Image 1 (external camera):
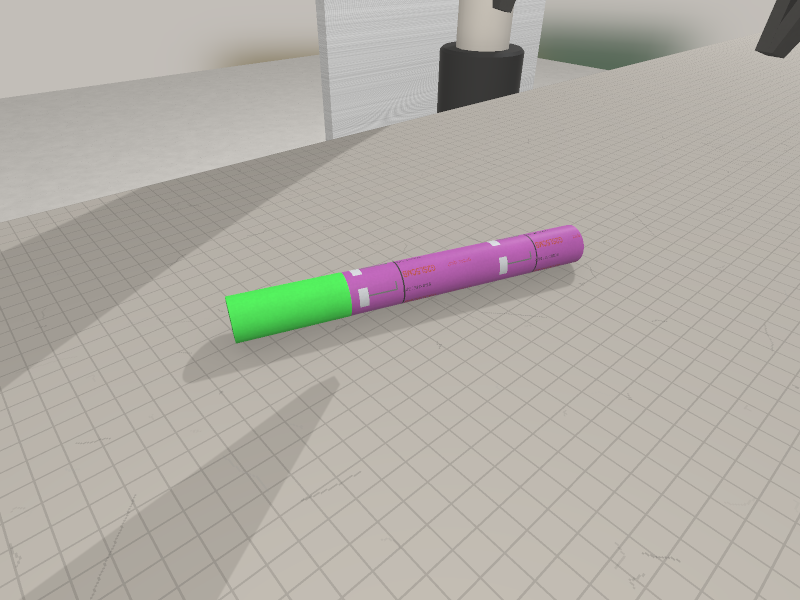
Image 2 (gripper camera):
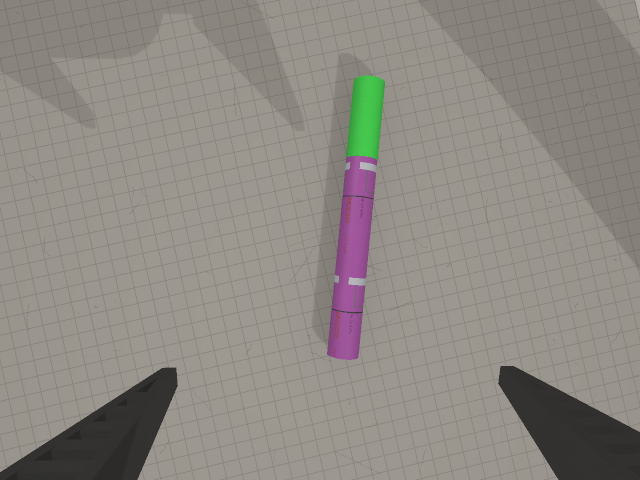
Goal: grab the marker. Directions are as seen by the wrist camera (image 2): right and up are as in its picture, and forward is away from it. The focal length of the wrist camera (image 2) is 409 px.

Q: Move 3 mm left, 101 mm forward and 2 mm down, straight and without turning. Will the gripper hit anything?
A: Yes
